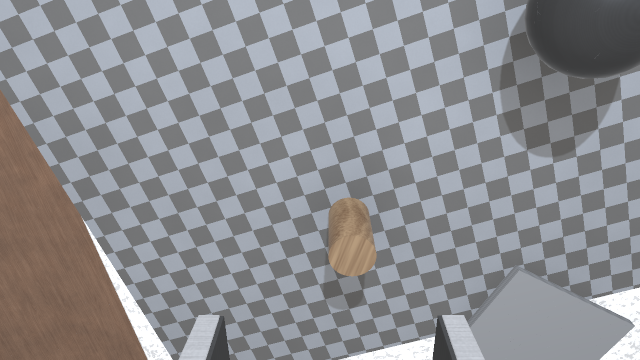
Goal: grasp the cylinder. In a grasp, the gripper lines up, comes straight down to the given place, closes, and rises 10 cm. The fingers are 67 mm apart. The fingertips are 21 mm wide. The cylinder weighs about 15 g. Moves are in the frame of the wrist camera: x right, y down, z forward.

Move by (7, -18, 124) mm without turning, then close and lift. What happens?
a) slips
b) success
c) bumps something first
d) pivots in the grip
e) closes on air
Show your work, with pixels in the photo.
Open fingertips: (281, 236) and (392, 236)
Their height above the table: 22 mm
Way in: clear.
The fingers overlap it by 25 mm from their tips.
Width at the pads: 26 mm
Once gripped, the pads press on it head-on.
Weight: about 15 g
Center of mass: (350, 234), 2 mm horizontally from the middle of where it's gripped
The pads can hold that.
Answer: b

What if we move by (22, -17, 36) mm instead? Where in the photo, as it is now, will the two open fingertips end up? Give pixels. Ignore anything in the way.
(299, 265) and (465, 265)
